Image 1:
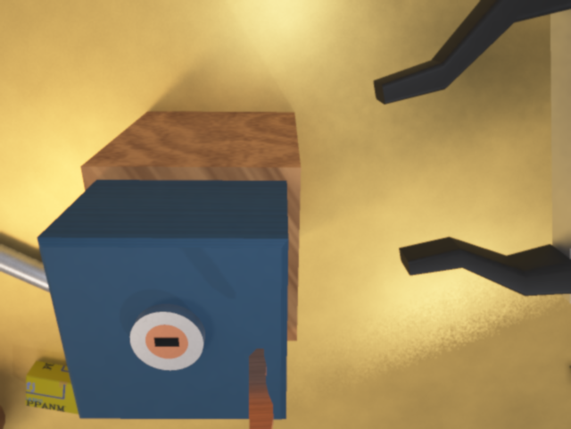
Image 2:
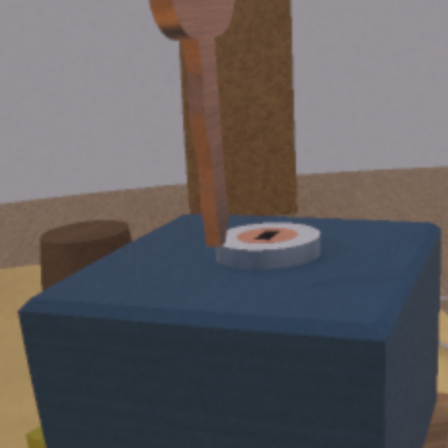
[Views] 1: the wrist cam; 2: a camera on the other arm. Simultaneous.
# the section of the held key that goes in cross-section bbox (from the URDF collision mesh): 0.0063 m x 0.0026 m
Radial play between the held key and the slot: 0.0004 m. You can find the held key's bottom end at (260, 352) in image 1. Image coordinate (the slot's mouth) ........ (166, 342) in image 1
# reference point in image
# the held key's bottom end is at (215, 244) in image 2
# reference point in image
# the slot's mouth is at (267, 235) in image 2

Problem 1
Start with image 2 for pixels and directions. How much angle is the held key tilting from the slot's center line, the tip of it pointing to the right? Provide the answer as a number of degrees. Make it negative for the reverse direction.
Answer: 1

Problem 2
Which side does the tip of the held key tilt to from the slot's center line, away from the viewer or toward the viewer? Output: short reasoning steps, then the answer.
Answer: If it were straight, the held key would be seen about 75° from end-on
It's seen about 72° from end-on
Its tail end leans 75 - 72 = 3° toward the viewer, so its tip points away from the viewer
Answer: Away

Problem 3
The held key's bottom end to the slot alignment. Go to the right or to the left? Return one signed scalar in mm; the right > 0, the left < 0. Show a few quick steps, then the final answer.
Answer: Tip at (215, 244), slot at (267, 235)
Gap along the axis ≈ 5.6 mm
Pushed straight in, it lands at (218, 277)
Its miss has a component of 51.1 px to the left
Scale that way ≈ 5.5 px/mm
Offset = 51.1 / 5.5 = 9.3 mm
Answer: 9.3

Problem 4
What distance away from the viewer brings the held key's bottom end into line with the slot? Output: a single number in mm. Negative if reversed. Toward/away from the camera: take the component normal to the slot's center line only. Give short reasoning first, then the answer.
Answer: Image 2: tip at (215, 244), slot at (267, 235)
Image 1: tip at (260, 352), slot at (166, 342)
Let g be the gap along the axis, d the offset away from image 2's camera, and s the offset to the right in image 2
s ≈ -9.3 mm
In image 2 it looks -1.0 mm out along the axis: 0.97 g + 0.25 d + 0.01 s = -1.0
In image 1 it looks 25.1 mm across the axis (right is positive): -0.73 d - 0.68 s = 25.1
Solving: g = 5.7 mm, d = -25.7 mm
Answer: 25.7

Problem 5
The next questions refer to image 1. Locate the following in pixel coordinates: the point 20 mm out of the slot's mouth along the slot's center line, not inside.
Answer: (148, 395)

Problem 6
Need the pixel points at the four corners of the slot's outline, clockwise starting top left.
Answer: (153, 337), (178, 337), (179, 346), (155, 346)

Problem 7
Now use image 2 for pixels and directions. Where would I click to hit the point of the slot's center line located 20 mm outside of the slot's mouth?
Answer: (262, 135)

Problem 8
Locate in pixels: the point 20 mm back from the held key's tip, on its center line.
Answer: (204, 122)

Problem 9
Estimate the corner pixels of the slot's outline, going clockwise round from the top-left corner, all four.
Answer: (252, 239), (265, 230), (281, 231), (269, 240)

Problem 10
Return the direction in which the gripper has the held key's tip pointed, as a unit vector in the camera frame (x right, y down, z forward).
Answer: [0.03, 0.91, 0.42]

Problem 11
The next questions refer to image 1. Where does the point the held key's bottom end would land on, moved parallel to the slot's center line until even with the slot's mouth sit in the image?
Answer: (261, 338)

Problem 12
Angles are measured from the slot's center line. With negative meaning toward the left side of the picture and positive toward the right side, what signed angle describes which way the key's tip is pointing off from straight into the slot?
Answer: -4°
